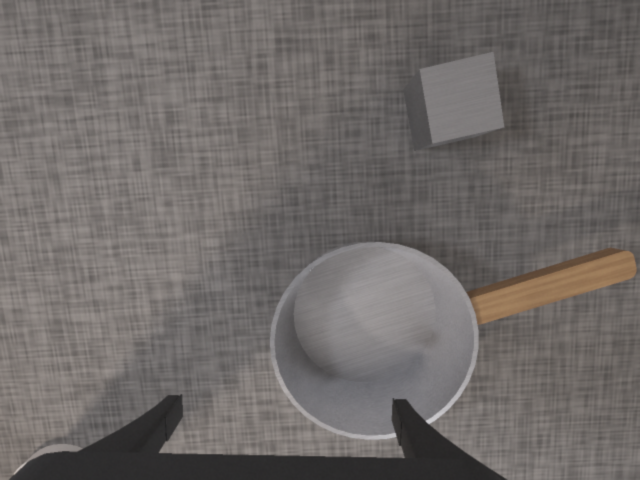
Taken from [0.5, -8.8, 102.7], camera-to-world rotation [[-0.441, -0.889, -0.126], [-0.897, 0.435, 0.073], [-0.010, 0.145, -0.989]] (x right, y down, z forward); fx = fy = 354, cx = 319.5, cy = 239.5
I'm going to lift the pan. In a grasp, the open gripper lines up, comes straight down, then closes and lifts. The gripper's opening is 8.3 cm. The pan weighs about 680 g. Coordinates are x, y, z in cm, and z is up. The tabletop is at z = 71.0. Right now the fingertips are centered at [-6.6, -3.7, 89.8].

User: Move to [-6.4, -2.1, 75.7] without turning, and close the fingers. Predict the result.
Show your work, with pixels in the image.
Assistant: Open fingertips: [234, 303] and [338, 305]
Their height above the table: 4.7 cm
Way in: clear.
The fingers overlap it by 1.8 cm from their tips.
Width at the pads: 0.8 cm
Once gripped, the pads press on it about 20° from head-on.
Weight: about 680 g
Center of mass: [374, 321], 8.0 cm horizontally from the middle of where it's gripped
That's more twist than the pads can resist.
Answer: It swings in the fingers, since they grip too far from its center of mass.

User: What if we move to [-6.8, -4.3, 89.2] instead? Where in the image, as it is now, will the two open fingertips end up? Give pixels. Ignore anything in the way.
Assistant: [204, 394] and [404, 397]

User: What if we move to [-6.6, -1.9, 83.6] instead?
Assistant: [197, 352] and [341, 354]

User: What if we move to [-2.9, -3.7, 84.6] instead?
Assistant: [188, 288] and [344, 291]

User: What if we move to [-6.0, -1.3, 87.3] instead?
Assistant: [152, 384] and [329, 387]

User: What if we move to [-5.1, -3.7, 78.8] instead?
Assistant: [233, 292] and [352, 294]

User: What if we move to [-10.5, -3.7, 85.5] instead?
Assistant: [251, 417] and [407, 420]

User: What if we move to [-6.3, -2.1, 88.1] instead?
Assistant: [163, 393] and [349, 397]
